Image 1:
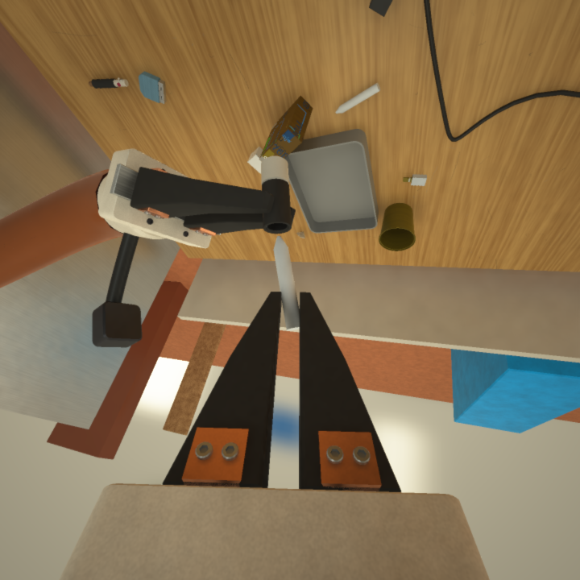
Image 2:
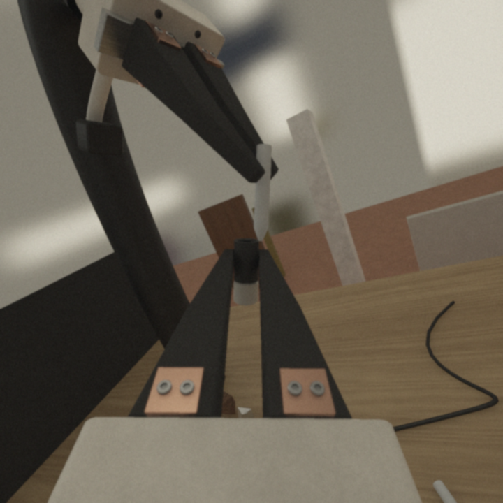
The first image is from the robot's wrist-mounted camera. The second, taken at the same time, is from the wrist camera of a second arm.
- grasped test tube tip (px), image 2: (260, 240)
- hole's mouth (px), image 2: (246, 240)
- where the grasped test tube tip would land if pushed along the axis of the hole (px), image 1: (278, 235)
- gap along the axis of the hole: 0.9 mm
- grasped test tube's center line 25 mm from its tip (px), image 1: (284, 272)
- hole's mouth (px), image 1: (277, 228)

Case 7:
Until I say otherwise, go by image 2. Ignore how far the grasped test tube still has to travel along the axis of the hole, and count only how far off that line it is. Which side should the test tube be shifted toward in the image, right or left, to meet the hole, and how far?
Left, 9.5 mm

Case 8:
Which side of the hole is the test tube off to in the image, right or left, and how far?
Right, 9.5 mm
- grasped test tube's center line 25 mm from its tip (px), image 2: (262, 203)
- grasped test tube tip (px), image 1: (278, 236)

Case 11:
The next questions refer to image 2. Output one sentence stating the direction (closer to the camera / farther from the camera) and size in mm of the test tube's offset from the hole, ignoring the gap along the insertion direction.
The test tube is 6.3 mm closer to the camera.

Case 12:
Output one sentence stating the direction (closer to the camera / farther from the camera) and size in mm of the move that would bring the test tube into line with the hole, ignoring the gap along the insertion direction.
Move it 6.3 mm farther from the camera.
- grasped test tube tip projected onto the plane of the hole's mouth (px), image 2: (260, 242)

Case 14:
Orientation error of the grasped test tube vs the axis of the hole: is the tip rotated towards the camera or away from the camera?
towards

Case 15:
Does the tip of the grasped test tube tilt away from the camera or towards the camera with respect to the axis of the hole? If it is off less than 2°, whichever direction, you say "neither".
towards
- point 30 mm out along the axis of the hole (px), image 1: (279, 274)
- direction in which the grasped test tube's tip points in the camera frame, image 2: [-0.04, 0.99, 0.10]
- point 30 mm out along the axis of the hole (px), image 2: (247, 196)

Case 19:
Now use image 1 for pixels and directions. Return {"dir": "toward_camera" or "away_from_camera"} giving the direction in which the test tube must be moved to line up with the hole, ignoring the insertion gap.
{"dir": "toward_camera"}
